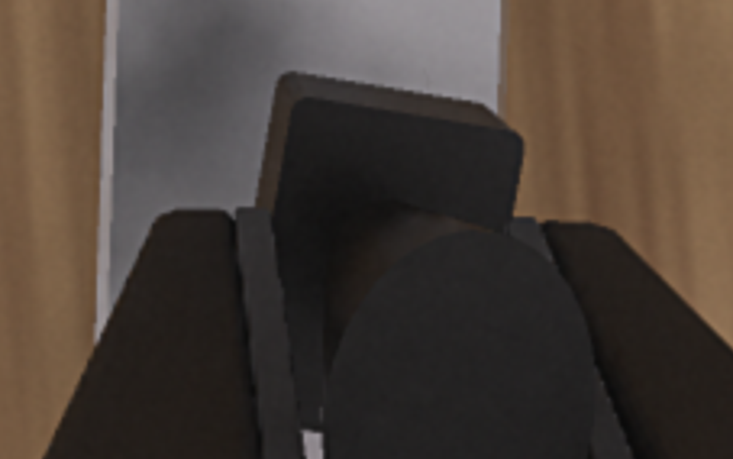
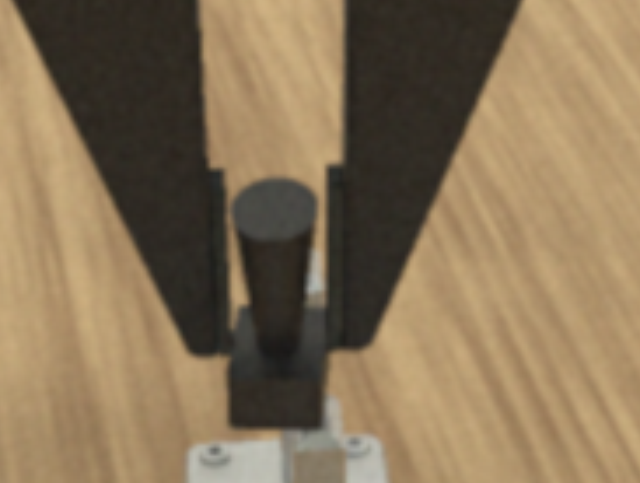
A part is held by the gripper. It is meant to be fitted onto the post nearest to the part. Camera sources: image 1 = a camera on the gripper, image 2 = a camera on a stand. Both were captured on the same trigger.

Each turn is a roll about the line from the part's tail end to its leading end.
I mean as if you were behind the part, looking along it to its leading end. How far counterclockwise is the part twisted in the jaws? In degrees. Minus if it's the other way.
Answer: -7
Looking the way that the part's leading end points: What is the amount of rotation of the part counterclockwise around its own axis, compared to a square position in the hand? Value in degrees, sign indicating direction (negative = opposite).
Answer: -7
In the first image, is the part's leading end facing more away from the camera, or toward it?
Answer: away
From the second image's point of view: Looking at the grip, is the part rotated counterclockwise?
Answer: no
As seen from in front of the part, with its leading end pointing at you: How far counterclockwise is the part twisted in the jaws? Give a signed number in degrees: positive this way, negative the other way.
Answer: 7
